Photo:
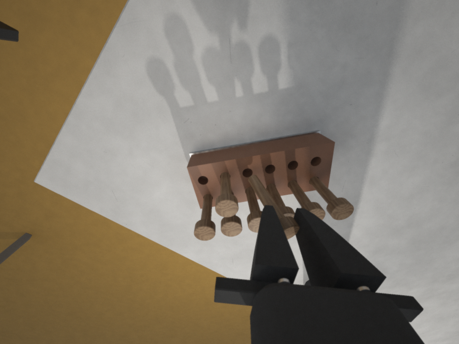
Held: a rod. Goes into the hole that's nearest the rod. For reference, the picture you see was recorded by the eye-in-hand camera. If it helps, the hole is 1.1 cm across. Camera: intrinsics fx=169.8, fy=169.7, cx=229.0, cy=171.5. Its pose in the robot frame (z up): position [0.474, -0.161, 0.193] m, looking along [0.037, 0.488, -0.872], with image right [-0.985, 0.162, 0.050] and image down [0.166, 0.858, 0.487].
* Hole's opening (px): [247, 172]
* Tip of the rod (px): [252, 178]
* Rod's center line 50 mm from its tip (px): [278, 218]
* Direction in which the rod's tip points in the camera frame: [-0.31, -0.61, 0.73]
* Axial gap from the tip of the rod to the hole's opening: 12 mm
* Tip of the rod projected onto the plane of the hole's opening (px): [250, 173]
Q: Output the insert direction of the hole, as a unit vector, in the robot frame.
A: [0.00, 0.00, -1.00]
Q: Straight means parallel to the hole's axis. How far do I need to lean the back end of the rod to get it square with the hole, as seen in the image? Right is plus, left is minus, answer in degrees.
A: -11.5°
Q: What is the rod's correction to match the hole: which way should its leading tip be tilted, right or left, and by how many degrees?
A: Right, 11.5 degrees
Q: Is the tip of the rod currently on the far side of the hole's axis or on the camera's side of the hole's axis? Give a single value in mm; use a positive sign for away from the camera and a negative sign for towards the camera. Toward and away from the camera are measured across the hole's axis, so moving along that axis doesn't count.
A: +1
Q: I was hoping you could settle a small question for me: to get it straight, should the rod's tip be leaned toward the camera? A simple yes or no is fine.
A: No
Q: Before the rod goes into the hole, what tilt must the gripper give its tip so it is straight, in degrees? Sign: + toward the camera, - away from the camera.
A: -14.7°
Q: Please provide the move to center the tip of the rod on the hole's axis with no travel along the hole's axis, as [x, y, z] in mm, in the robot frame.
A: [3.6, -0.8, 0.0]
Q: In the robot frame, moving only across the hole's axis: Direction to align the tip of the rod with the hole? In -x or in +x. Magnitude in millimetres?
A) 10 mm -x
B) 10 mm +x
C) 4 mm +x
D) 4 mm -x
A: C
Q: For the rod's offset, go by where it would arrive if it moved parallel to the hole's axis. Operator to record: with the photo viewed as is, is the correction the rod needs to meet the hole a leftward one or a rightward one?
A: Leftward
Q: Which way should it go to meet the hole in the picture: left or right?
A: Left
